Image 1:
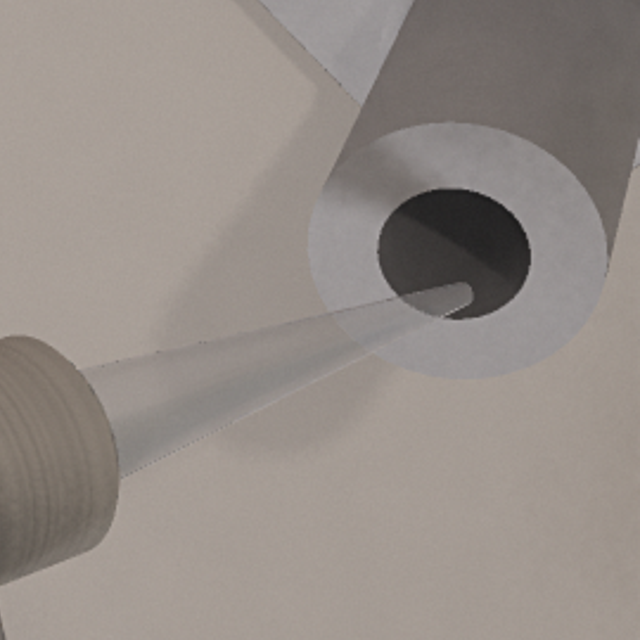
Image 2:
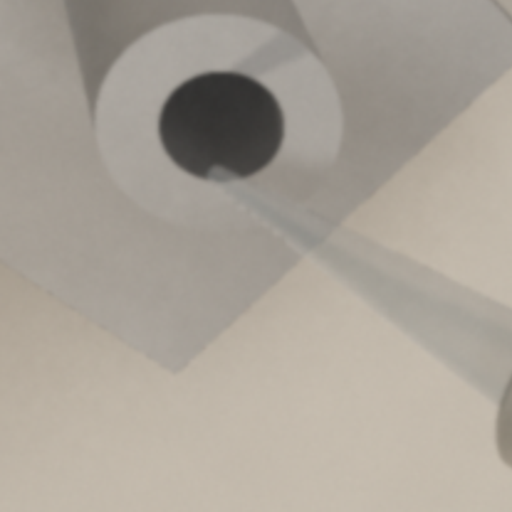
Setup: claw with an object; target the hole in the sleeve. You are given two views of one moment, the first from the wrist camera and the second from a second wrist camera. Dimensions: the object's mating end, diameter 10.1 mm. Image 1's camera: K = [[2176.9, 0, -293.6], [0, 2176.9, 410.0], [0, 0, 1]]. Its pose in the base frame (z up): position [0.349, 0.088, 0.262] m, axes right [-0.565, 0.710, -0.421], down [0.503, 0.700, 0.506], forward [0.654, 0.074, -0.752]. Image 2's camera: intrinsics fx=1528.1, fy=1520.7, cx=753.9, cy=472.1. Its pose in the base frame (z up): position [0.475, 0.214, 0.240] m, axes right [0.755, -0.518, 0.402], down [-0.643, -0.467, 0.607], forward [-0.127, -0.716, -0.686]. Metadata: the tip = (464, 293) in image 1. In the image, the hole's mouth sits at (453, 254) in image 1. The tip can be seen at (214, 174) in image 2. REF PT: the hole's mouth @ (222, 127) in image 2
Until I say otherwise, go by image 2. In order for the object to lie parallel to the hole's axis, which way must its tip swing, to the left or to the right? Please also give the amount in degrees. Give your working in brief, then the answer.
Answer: Tip at (214, 174)
30 mm back along its center line: (425, 306)
If it were straight, that would be at (266, 325)
The difference has a component of 160.8 px to the right
At about 10.58 px/mm, that's 160.8 / 10.58 = 15.2 mm
Its back end leans asin(15.2 / 30) = 30° that way, so its tip points to the left
=> Right, 30 deg
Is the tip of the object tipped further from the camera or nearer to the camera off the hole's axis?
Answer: Nearer
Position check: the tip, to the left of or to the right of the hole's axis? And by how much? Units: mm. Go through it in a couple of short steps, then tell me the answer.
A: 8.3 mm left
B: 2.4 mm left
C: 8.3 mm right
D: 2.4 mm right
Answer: Tip at (214, 174), hole at (222, 127)
Gap along the axis ≈ 8.8 mm
Pushed straight in, it lands at (201, 136)
Its miss has a component of 22.7 px to the left
Scale that way ≈ 9.39 px/mm
Offset = 22.7 / 9.39 = 2.4 mm
=> B
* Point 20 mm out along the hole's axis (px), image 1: (414, 362)
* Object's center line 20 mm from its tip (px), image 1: (296, 353)
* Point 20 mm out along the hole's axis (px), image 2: (254, 216)
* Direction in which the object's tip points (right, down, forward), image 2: [-0.81, -0.50, 0.29]
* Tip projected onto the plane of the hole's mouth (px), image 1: (479, 247)
